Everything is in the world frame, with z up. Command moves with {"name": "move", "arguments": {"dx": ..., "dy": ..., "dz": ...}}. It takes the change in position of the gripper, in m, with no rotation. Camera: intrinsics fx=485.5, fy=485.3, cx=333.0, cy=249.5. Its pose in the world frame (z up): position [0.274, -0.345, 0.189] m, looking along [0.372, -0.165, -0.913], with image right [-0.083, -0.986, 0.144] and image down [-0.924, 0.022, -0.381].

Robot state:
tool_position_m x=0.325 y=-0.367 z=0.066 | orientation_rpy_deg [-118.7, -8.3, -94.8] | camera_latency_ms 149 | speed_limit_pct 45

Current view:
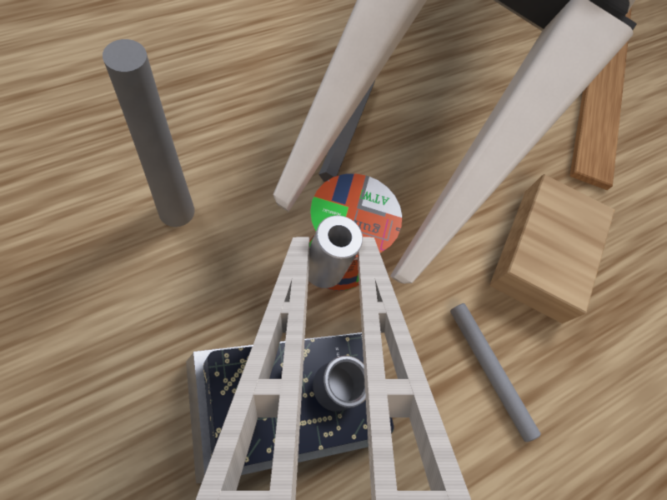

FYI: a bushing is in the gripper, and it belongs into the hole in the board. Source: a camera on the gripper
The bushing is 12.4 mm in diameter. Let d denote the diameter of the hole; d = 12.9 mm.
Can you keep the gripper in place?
{"name": "move", "arguments": {"dx": 0.000, "dy": 0.000, "dz": 0.000}}

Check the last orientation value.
[-118.7, -8.3, -94.8]
